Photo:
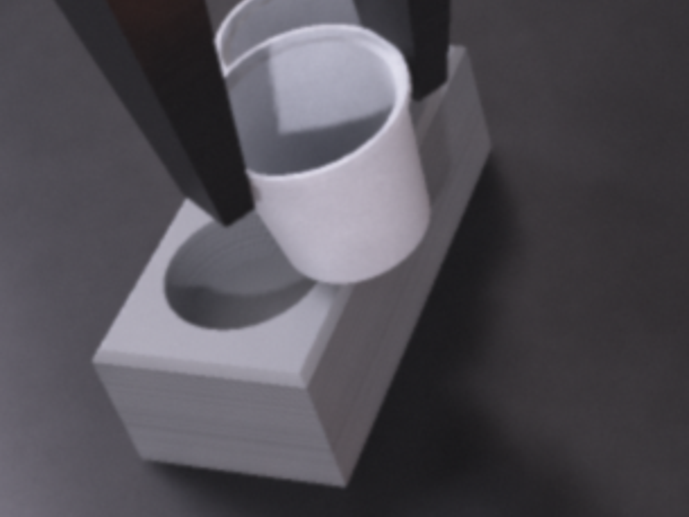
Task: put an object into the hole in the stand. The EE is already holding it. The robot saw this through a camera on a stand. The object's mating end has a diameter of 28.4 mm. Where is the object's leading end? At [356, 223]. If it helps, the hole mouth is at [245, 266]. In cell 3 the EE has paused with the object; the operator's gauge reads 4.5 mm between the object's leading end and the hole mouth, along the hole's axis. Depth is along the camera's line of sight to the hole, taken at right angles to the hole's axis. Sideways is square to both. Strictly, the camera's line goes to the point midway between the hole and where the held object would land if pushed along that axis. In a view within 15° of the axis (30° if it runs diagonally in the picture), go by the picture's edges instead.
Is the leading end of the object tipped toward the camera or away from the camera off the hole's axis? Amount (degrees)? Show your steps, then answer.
Leading end at [356, 223]
30 mm back along its center line: [310, 115]
If it were straight, that would be at [317, 107]
The difference has a component of 5.3 px toward the camera
At about 3.6 px/mm, that's 5.3 / 3.6 = 1.5 mm
Its tail end leans asin(1.5 / 30) = 3° that way, so its leading end points away from the camera
Answer: away, 3 deg
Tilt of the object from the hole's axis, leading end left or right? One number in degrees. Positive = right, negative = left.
3
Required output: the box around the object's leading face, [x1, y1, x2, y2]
[283, 166, 429, 283]
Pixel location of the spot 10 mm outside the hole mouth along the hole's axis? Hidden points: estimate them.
[231, 229]
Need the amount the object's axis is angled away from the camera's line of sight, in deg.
44 deg
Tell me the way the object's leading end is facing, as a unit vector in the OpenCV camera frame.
[0.16, 0.70, 0.70]
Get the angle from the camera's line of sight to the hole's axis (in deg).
47 deg
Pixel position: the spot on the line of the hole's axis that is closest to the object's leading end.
[239, 249]
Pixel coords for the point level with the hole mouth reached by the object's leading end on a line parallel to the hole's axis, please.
[362, 239]
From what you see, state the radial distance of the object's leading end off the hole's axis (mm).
22.5 mm
